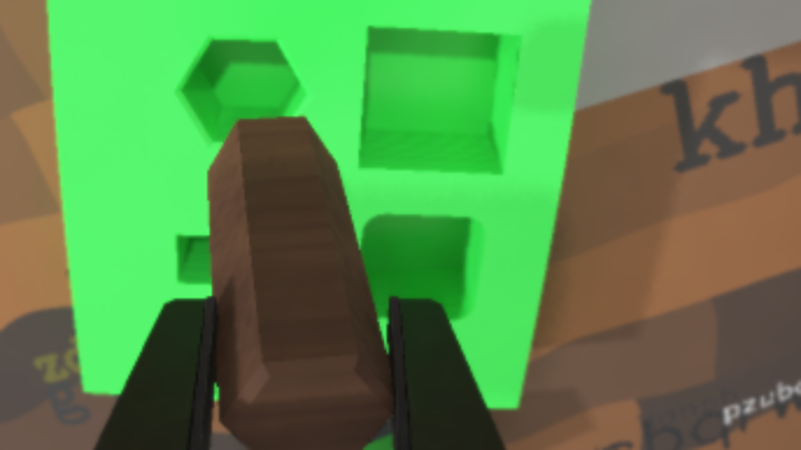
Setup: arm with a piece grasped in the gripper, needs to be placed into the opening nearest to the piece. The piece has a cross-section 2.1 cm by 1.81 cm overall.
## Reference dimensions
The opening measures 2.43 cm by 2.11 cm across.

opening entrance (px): (243, 94)
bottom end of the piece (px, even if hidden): (271, 163)
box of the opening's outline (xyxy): [183, 40, 303, 145]
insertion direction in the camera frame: [0.00, -0.46, 0.89]
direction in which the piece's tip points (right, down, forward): [-0.13, -0.56, 0.82]
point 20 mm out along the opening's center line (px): (234, 136)
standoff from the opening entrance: 30 mm
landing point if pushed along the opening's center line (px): (280, 95)
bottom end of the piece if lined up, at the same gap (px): (228, 162)

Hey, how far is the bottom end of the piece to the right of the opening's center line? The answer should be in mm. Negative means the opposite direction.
7

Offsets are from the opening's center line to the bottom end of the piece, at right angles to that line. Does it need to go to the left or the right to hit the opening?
left

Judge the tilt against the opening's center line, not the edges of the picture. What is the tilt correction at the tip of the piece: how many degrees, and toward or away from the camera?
6° away from the camera

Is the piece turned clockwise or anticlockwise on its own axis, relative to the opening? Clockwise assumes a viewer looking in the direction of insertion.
anticlockwise

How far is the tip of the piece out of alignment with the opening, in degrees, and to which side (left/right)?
8 degrees, left

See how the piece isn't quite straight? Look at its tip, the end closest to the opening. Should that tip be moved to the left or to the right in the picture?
Right
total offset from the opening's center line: 7 mm
